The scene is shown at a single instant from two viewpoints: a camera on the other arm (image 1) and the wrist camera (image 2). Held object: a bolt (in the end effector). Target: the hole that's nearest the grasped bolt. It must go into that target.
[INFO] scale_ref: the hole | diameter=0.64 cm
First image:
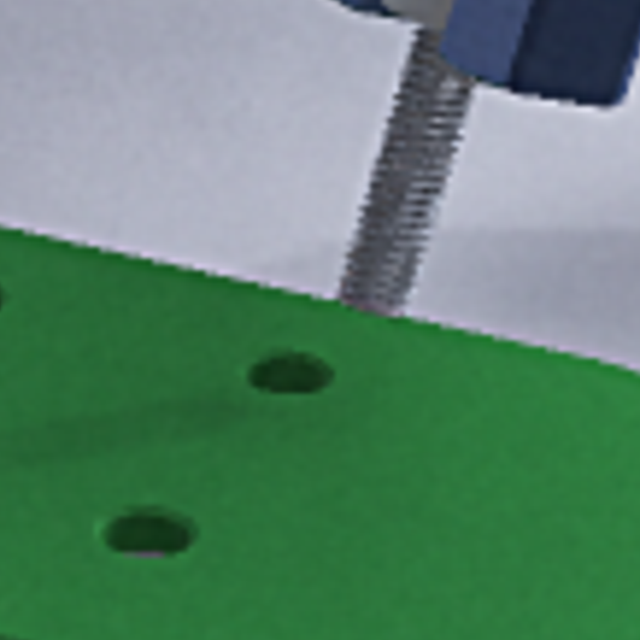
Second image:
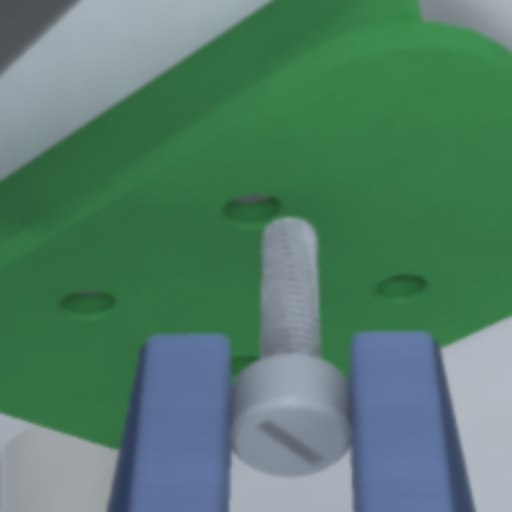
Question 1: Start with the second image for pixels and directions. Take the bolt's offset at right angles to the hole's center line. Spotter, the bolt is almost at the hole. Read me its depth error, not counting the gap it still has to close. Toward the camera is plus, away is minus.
+4.6 mm
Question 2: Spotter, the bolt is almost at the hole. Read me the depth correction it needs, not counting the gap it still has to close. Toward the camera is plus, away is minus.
-4.6 mm
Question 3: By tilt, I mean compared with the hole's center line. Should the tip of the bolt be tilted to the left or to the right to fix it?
The tip should be tilted to the left.
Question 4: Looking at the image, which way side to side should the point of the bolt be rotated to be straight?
Left
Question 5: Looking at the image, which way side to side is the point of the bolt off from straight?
Right
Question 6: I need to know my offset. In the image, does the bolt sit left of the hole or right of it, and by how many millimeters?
Right of it, 3.8 mm
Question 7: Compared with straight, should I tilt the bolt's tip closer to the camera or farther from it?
Closer to the camera.
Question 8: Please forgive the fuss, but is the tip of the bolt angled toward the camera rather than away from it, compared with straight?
No
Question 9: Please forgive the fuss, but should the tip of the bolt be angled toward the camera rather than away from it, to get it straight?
Yes
